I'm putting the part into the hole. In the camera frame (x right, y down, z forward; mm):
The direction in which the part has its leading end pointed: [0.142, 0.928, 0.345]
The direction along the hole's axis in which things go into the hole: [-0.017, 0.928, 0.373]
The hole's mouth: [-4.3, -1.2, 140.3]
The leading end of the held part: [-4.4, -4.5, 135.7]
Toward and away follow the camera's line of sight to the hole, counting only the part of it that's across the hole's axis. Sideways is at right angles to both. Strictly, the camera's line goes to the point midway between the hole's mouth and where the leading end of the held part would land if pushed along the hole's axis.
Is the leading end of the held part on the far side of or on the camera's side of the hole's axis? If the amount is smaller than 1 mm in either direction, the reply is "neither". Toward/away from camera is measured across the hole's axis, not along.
camera's side
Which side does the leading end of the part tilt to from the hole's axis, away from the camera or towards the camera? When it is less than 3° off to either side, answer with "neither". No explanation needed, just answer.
neither
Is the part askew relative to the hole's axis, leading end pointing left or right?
right
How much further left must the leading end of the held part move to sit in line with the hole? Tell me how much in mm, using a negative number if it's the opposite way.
-0.2
